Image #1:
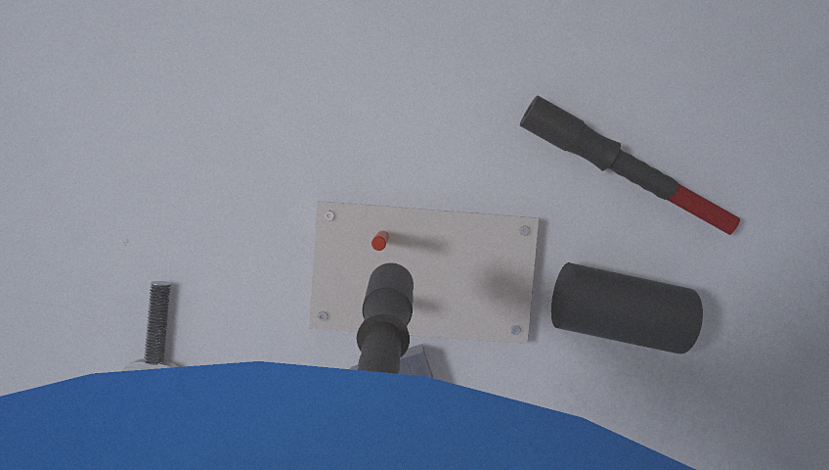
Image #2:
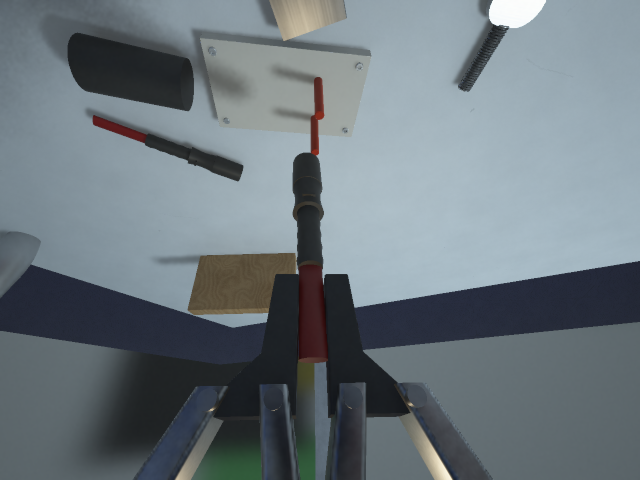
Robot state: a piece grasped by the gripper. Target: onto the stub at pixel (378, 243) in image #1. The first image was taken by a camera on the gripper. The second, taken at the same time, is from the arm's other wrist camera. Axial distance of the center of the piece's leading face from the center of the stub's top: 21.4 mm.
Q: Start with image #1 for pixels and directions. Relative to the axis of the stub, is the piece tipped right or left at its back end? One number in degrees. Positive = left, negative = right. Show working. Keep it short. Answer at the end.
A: Leading end at (391, 283)
50 mm back along its center line: (379, 361)
If it were straight, that would be at (385, 318)
The difference has a component of 5.6 px left
At about 4.47 px/mm, that's 5.6 / 4.47 = 1.3 mm
Its back end leans asin(1.3 / 50) = 1° that way, so its leading end points right
Answer: 1

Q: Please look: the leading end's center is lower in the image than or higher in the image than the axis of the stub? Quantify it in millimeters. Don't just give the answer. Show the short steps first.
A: Leading end at (391, 283), stub at (378, 243)
Gap along the axis ≈ 21.4 mm
Pushed straight on, it lands at (392, 274)
Its miss has a component of 30.8 px toward the bottom of the picture
Scale that way ≈ 2.86 px/mm
Offset = 30.8 / 2.86 = 10.8 mm
Answer: 10.8 mm lower

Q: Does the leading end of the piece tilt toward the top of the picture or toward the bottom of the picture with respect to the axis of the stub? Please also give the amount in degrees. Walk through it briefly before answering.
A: Leading end at (391, 283)
50 mm back along its center line: (379, 361)
If it were straight, that would be at (385, 318)
The difference has a component of 44.7 px toward the bottom of the picture
At about 4.41 px/mm, that's 44.7 / 4.41 = 10.1 mm
Its back end leans asin(10.1 / 50) = 12° that way, so its leading end points toward the top of the picture
Answer: 12° up

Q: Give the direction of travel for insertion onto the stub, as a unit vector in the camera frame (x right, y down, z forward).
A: [-0.01, -0.07, 1.00]

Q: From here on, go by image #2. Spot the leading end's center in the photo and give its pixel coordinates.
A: (306, 164)

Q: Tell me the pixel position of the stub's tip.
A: (314, 153)

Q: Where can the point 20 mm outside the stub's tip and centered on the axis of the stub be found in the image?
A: (315, 177)

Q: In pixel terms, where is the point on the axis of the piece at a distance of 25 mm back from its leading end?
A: (307, 193)

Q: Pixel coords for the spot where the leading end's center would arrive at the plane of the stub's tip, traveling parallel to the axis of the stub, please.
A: (306, 137)
